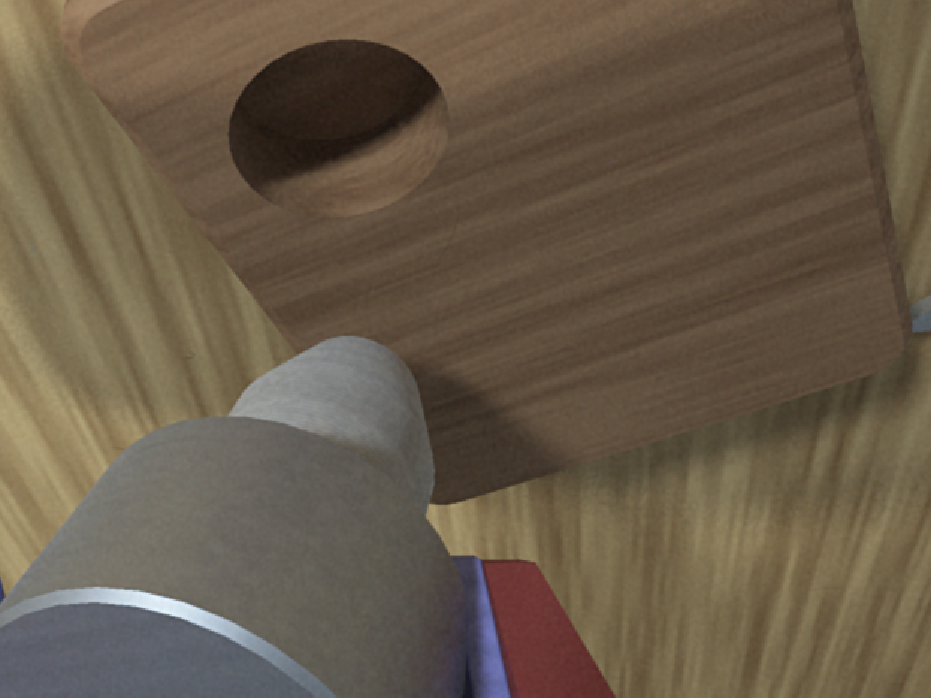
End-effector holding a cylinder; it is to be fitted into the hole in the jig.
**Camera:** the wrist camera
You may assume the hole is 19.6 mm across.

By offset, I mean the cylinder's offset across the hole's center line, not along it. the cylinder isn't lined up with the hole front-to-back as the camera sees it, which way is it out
back, away from the camera

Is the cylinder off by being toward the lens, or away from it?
Away from the lens, 24 mm.

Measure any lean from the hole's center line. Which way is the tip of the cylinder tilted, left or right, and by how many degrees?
Right, 17 degrees

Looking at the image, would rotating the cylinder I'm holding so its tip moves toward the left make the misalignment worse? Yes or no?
No

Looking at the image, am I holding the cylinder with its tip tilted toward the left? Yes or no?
No

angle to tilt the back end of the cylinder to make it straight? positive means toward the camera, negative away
-23°

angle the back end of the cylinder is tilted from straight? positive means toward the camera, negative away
+23°

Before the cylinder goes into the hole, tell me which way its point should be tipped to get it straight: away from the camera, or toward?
Toward
